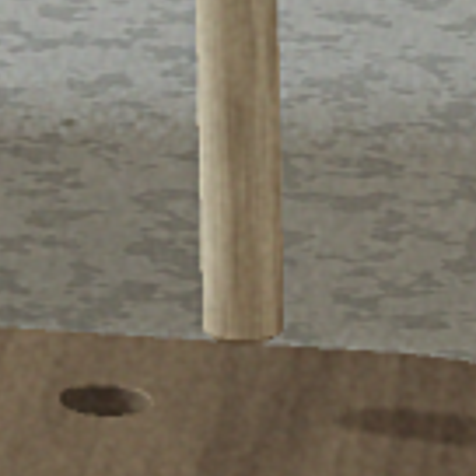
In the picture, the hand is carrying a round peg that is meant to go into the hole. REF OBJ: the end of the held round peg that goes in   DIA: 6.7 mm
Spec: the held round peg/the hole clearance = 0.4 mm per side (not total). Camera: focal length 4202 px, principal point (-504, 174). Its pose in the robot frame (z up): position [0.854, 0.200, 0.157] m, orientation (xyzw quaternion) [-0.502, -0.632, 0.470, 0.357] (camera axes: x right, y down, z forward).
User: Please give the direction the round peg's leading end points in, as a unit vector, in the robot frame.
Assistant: [0.02, 0.06, -1.00]

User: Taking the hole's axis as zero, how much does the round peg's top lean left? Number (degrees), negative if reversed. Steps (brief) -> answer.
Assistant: Leading end at (243, 334)
20 mm back along its center line: (239, 104)
If it were straight, that would be at (252, 106)
The difference has a component of 13.3 px left
At about 12.28 px/mm, that's 13.3 / 12.28 = 1.1 mm
Its top leans asin(1.1 / 20) = 3° that way, so its leading end points right
Final answer: 3

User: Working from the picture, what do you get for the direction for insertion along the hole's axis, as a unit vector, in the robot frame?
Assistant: [0.00, 0.00, -1.00]

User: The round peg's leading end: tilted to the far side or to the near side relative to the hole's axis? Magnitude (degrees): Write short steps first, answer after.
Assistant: If it were straight, the round peg would be seen about 70° from end-on
It's seen about 71° from end-on
Its top leans 71 - 70 = 1° to the far side, so its leading end points to the near side
Final answer: near side, 1 degree
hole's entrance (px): (105, 399)
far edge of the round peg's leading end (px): (243, 324)
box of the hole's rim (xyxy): [61, 384, 150, 415]
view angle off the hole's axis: 69 degrees
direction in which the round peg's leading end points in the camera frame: [0.07, 0.96, 0.27]
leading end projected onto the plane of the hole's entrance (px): (241, 405)
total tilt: 3 degrees
